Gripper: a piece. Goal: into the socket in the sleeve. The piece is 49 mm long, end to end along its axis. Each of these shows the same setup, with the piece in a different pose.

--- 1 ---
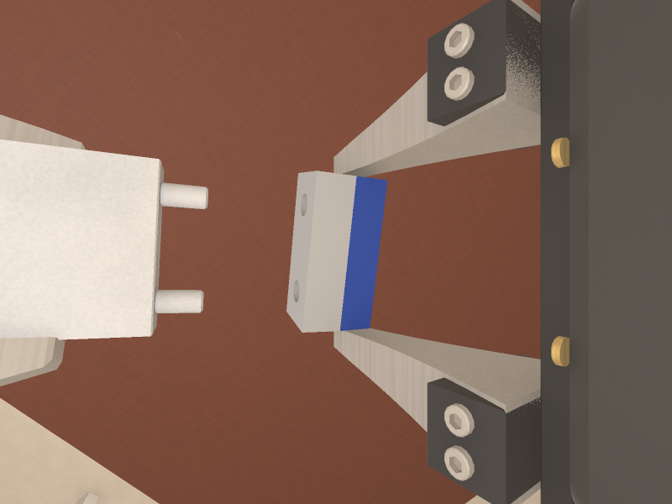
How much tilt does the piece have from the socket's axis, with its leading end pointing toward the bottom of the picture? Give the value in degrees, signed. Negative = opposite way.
0
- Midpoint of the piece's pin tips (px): (205, 249)
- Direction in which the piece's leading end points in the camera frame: [0.93, 0.04, 0.37]

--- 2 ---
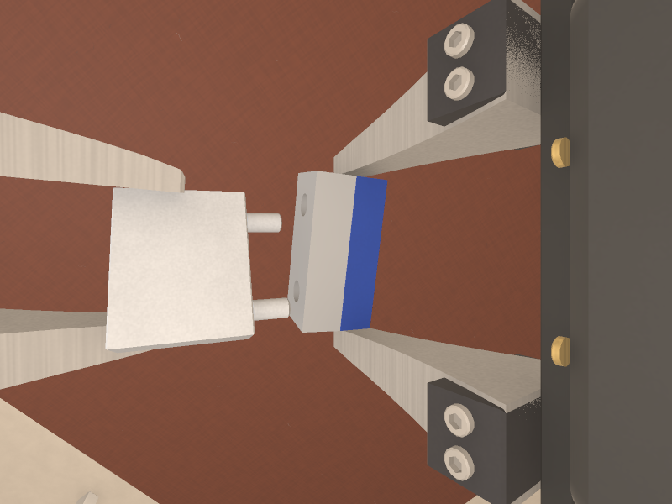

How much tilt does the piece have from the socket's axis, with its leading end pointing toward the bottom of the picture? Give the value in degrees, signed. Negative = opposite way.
-4
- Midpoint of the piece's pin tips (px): (284, 263)
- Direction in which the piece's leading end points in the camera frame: [0.93, -0.02, 0.36]

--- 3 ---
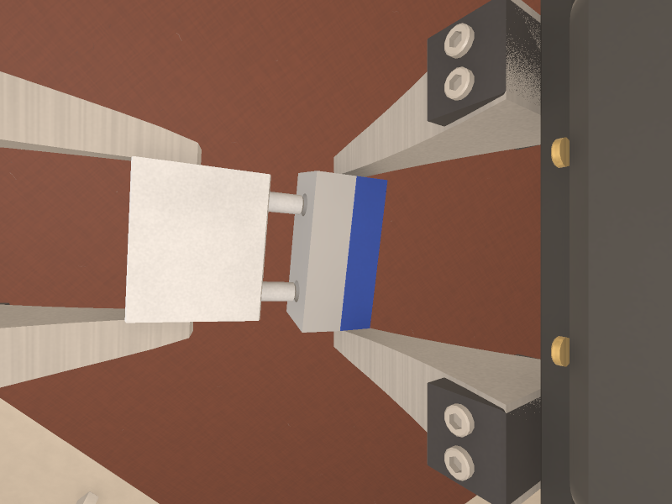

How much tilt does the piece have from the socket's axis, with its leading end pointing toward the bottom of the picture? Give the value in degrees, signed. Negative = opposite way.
1
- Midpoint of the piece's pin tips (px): (297, 248)
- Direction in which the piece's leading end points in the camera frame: [0.93, 0.05, 0.37]

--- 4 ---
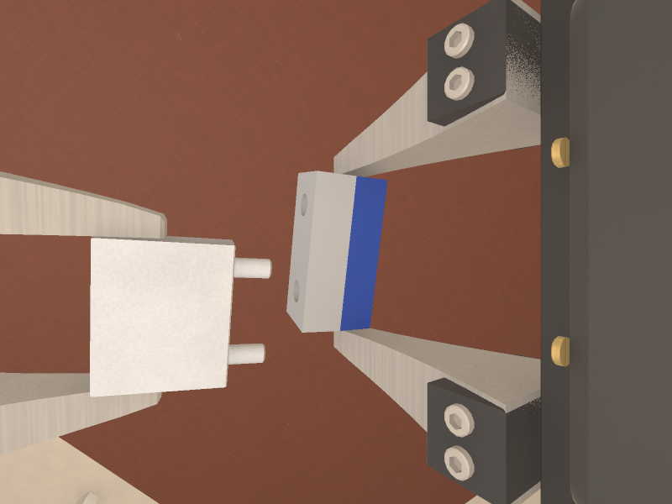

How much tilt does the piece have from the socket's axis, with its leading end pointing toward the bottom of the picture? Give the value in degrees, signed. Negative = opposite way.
1
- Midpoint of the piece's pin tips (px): (267, 311)
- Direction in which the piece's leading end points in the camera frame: [0.94, 0.05, 0.34]

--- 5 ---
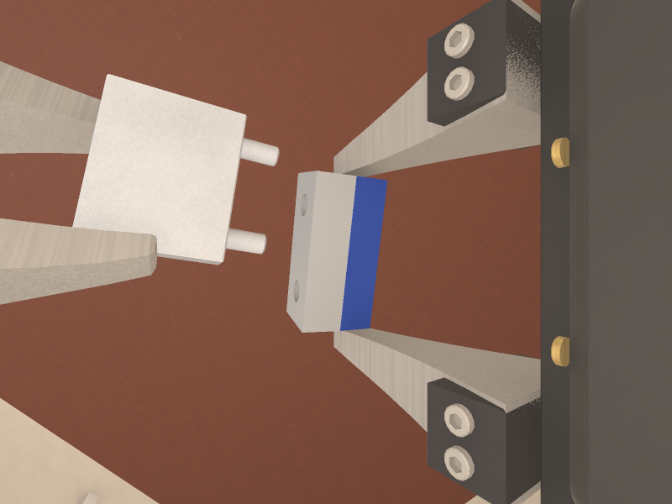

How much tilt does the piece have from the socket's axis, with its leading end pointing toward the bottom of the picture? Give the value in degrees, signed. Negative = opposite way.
7
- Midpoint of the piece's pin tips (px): (271, 200)
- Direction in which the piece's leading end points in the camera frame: [0.91, 0.16, 0.37]

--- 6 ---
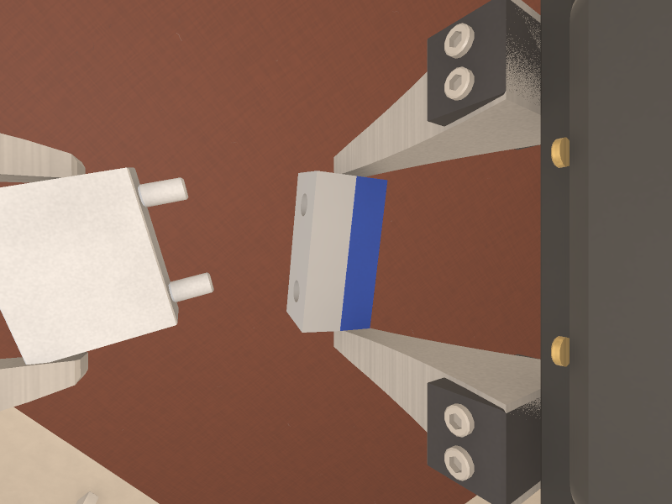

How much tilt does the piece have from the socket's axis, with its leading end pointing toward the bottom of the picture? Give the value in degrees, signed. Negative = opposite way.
-17
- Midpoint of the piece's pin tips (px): (199, 236)
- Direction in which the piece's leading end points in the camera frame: [0.92, -0.25, 0.31]
